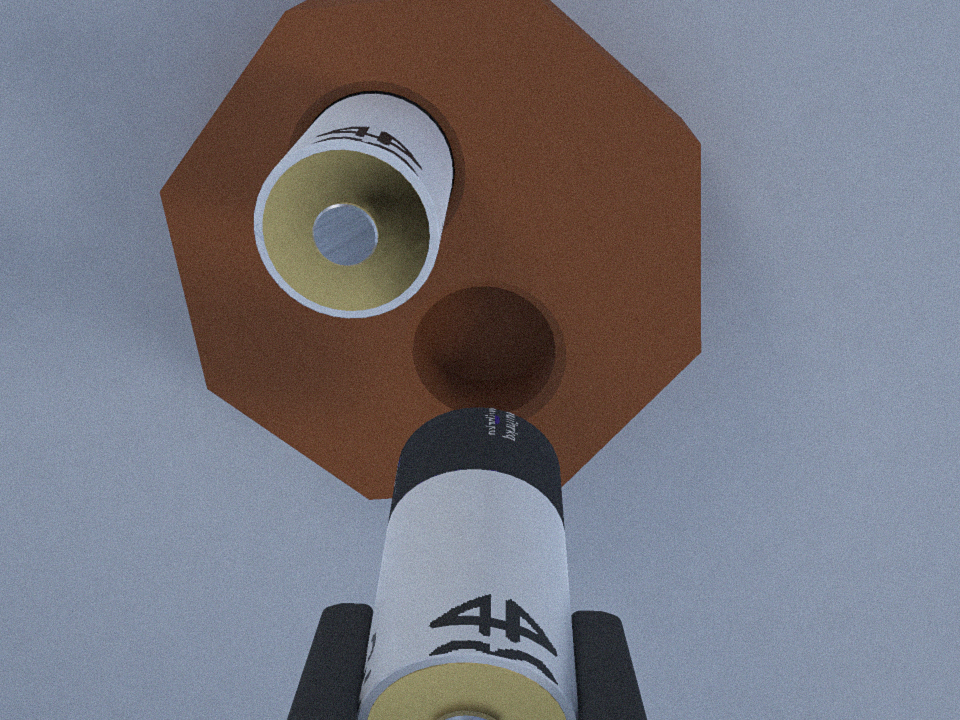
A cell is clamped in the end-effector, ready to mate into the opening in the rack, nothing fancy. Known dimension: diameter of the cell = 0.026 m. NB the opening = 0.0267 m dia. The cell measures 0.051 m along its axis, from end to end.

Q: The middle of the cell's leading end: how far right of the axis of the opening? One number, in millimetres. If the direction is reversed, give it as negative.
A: 0

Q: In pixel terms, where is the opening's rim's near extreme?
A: [487, 290]

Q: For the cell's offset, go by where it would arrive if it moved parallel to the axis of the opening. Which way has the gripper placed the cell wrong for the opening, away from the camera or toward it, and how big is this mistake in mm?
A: Away from the camera, 7 mm.

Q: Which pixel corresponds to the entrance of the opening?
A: [483, 357]

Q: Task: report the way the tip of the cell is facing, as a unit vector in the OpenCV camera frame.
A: [0.03, -0.50, 0.86]

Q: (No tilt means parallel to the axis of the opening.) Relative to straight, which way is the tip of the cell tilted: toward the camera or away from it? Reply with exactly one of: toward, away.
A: toward

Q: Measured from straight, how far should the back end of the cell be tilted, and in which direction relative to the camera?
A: 5°, toward the camera

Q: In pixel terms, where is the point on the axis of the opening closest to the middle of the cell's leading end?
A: [478, 438]

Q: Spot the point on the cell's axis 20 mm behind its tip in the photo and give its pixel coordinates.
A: [475, 559]

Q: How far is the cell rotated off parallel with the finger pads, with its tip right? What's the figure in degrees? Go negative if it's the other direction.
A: +1

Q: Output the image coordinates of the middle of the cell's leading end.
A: [478, 474]

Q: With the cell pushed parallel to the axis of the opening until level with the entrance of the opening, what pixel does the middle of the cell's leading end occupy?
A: [483, 389]

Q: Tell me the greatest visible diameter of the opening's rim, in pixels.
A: 144

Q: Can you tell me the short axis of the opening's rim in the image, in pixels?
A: 130

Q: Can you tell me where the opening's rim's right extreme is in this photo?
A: [555, 361]

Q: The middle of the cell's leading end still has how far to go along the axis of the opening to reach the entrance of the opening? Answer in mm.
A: 30 mm
